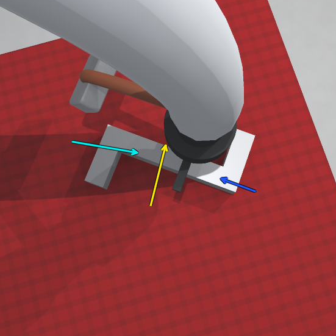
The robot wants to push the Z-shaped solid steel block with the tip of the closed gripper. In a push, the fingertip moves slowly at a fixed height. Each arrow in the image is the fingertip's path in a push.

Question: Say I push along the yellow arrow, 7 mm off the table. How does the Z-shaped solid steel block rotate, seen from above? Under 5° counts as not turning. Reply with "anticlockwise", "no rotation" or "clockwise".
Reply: clockwise
